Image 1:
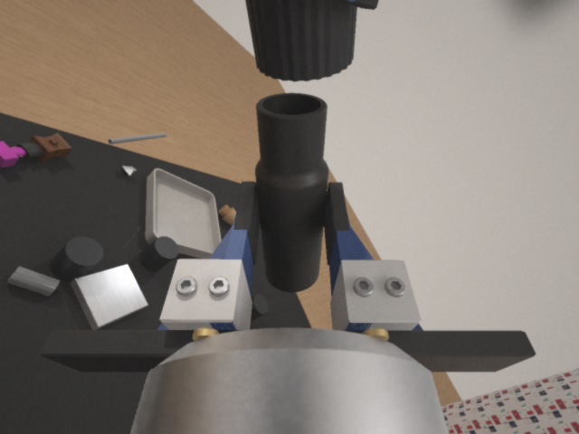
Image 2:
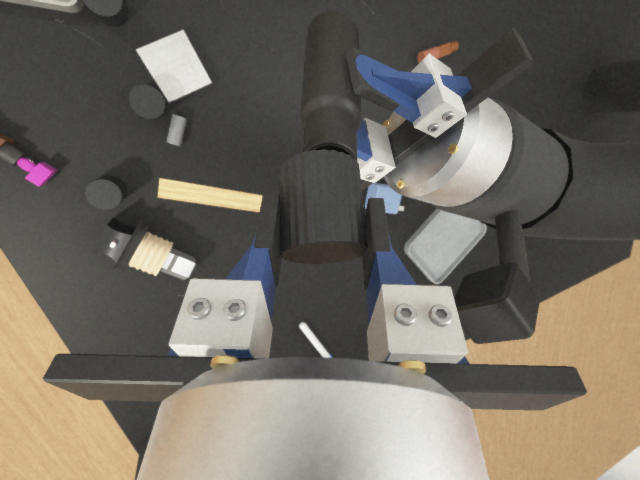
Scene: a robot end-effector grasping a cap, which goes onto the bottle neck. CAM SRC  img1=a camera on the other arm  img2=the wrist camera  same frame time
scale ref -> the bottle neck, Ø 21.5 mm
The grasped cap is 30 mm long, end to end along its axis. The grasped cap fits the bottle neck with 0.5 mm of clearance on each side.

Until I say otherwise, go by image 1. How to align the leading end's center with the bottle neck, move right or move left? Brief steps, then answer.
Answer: Leading end at (304, 59), bottle neck at (291, 103)
Gap along the axis ≈ 10.6 mm
Pushed straight on, it lands at (303, 96)
Its miss has a component of 11.6 px right
Scale that way ≈ 3.23 px/mm
Offset = 11.6 / 3.23 = 3.6 mm
=> Left
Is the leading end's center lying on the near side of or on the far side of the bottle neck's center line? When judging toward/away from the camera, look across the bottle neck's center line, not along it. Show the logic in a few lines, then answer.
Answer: Image 1: leading end at (304, 59), bottle neck at (291, 103)
Image 2: leading end at (319, 172), bottle neck at (329, 162)
Let g be the gap along the axis, d the offset away from image 1's camera, and s the offset to the right in image 1
s ≈ 3.6 mm
In image 1 it looks 12.2 mm out along the axis: 0.95 g + 0.32 d - 0.01 s = 12.2
In image 2 it looks -3.6 mm across the axis (right is positive): -0.82 d + 0.57 s = -3.6
Solving: g = 10.6 mm, d = 6.9 mm
=> Far side
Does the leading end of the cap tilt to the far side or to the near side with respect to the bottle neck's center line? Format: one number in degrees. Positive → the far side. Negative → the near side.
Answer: 9
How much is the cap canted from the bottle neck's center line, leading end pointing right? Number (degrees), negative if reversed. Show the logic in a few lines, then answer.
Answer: Leading end at (304, 59)
10 mm back along its center line: (302, 19)
If it were straight, that would be at (305, 18)
The difference has a component of 2.9 px left
At about 3.71 px/mm, that's 2.9 / 3.71 = 0.8 mm
Its rear end leans asin(0.8 / 10) = 5° that way, so its leading end points right
=> 5
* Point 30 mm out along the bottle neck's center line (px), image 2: (328, 230)
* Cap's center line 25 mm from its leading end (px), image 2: (323, 239)
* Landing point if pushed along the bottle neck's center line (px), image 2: (320, 149)
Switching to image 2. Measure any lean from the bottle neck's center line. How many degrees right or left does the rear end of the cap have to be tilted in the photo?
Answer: 5° left.
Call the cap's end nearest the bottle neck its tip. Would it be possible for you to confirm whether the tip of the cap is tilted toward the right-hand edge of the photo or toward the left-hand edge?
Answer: It is tilted toward the left-hand edge.
